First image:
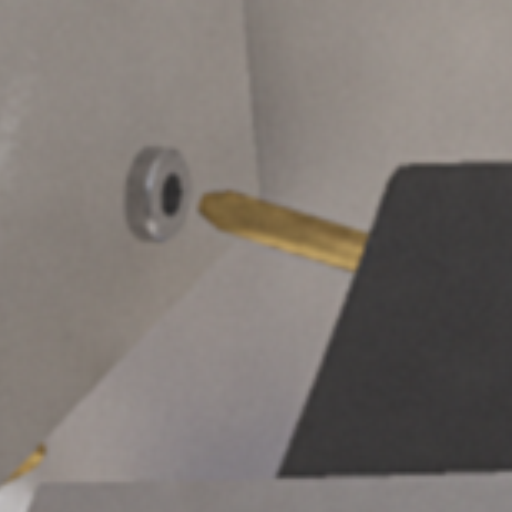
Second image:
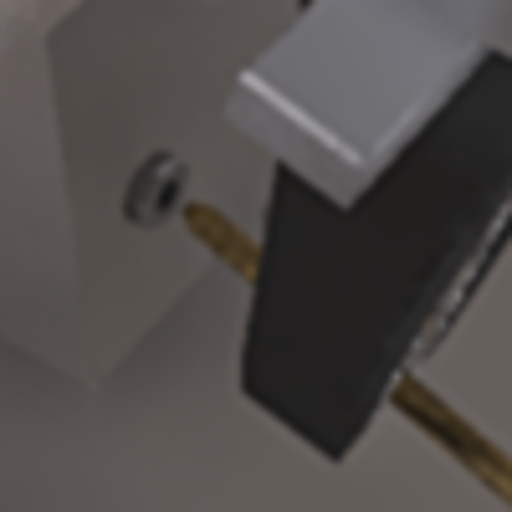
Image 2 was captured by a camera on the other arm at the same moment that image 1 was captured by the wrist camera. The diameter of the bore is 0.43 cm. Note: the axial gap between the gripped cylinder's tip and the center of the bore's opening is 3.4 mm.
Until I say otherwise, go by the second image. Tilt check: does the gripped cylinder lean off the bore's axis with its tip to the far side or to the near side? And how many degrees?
far side, 7°
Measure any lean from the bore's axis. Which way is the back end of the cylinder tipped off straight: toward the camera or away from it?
The back end is tipped toward the camera.
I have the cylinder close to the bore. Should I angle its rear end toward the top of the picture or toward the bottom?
Top
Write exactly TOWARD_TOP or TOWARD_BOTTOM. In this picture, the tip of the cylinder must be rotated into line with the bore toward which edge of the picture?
TOWARD_BOTTOM
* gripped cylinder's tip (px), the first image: (202, 203)
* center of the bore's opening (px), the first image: (171, 195)
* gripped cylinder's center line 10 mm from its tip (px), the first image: (300, 234)
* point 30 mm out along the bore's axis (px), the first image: (476, 224)
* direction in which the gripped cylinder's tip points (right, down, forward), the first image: [-0.95, -0.29, 0.12]
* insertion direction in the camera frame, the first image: [-0.97, -0.11, 0.23]
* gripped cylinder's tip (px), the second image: (189, 208)
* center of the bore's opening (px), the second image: (166, 195)
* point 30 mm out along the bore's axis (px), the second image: (386, 311)
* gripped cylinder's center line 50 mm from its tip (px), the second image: (501, 474)
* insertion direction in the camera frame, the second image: [-0.85, -0.43, 0.30]
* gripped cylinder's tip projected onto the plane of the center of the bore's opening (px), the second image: (164, 195)
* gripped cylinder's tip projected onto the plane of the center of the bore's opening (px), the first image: (170, 200)
